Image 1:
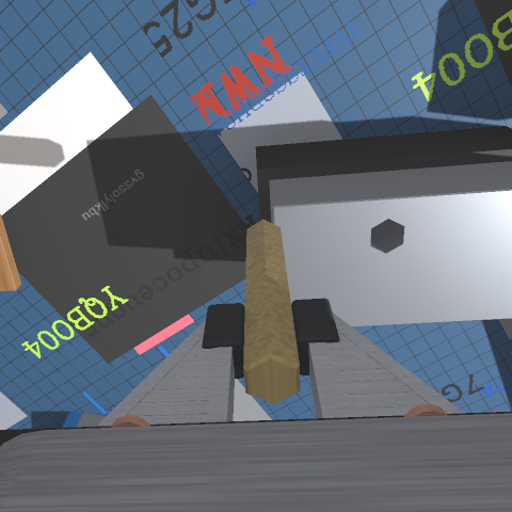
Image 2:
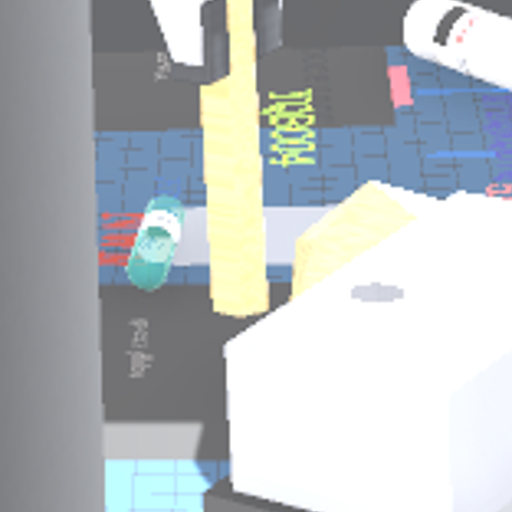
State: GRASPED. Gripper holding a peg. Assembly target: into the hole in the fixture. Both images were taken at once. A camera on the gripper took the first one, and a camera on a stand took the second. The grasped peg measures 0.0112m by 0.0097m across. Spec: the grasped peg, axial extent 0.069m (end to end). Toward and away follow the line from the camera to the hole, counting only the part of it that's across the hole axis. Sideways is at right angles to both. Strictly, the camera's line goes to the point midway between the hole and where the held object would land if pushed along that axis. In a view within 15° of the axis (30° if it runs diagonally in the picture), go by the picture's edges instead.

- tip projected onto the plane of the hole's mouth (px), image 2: [243, 354]
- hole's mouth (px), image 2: [376, 293]
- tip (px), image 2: [240, 306]
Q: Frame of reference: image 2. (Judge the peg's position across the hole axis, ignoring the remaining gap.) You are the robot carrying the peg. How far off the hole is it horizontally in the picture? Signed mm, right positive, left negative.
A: -25 mm
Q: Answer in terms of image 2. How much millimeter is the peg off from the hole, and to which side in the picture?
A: 25 mm to the left
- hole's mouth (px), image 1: [387, 236]
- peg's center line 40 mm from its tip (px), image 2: [229, 102]
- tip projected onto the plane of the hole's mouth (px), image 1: [263, 225]
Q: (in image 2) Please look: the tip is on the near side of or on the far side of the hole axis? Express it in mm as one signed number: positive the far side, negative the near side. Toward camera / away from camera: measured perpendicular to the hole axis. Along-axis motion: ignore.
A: -30
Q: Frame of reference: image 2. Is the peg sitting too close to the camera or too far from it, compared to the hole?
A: Too close
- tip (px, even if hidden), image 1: [264, 236]
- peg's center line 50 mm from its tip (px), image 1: [269, 324]
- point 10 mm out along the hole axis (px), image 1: [395, 248]
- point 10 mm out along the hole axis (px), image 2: [374, 244]
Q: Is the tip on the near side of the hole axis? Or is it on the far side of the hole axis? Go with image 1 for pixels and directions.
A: near side
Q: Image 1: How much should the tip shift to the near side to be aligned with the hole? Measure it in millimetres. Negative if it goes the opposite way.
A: -18
